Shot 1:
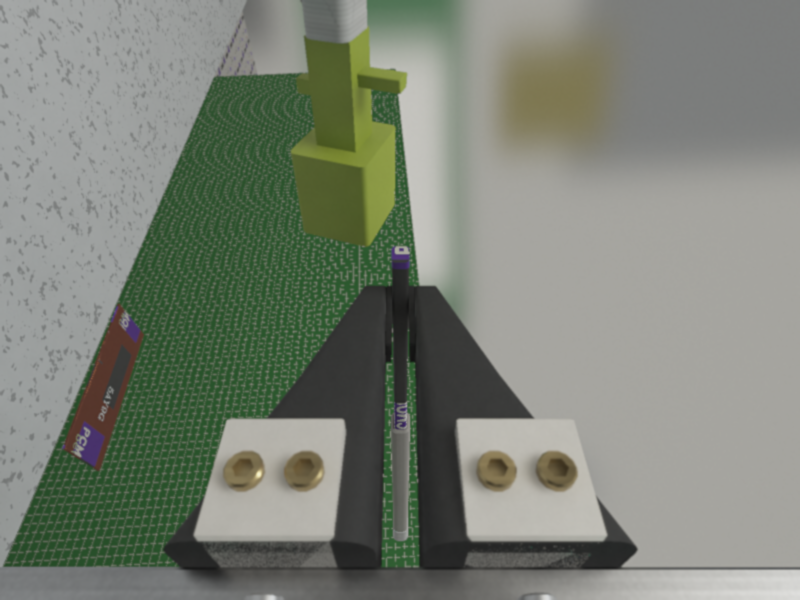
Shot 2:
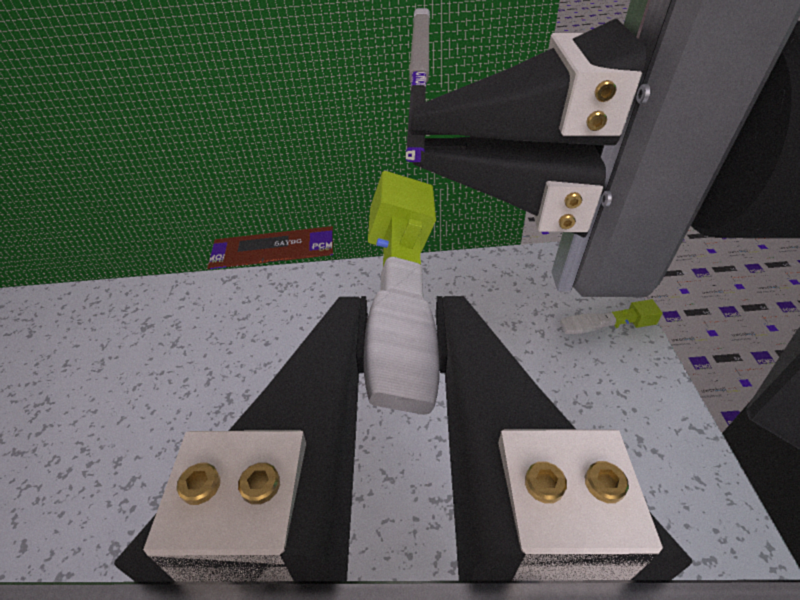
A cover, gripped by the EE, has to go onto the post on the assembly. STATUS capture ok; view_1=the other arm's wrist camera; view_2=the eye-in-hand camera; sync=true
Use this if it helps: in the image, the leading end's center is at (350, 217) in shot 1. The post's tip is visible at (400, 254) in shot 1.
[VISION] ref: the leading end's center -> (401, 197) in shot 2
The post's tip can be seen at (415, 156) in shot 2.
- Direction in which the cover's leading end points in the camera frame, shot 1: [-0.02, 0.68, 0.73]

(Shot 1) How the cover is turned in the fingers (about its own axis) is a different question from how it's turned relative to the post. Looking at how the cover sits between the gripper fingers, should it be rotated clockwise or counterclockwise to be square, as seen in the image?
Counterclockwise

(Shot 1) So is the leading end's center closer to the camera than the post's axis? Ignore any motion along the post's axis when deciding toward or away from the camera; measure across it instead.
No

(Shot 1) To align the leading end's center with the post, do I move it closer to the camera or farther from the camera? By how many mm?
Closer, 5 mm
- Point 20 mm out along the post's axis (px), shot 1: (400, 167)
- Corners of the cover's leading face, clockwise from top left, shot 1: (335, 190), (395, 203), (368, 248), (302, 232)

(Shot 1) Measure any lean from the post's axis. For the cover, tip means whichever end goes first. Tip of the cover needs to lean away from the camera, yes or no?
No

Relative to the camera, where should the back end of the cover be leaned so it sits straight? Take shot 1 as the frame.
Away from the camera
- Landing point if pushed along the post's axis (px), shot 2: (401, 186)
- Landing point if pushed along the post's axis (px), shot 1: (352, 242)
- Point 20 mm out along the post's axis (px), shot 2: (413, 192)
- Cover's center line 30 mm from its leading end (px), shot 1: (339, 65)

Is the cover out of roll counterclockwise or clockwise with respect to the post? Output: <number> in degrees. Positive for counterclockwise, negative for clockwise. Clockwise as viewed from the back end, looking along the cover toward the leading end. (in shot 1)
-19.0

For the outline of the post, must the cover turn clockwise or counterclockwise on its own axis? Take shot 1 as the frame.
Counterclockwise

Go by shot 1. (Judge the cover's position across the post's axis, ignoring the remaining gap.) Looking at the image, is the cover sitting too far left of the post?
Yes

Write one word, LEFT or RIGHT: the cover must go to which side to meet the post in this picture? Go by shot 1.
RIGHT
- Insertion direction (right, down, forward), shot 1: [0.00, 0.72, 0.70]

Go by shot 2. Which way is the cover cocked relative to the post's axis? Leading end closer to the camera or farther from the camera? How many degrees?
Farther, 1.1 degrees

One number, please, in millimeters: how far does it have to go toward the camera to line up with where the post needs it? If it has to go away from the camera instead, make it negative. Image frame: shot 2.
+11 mm

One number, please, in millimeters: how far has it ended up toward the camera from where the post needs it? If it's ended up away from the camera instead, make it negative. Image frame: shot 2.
-11 mm

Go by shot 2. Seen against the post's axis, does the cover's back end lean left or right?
Right
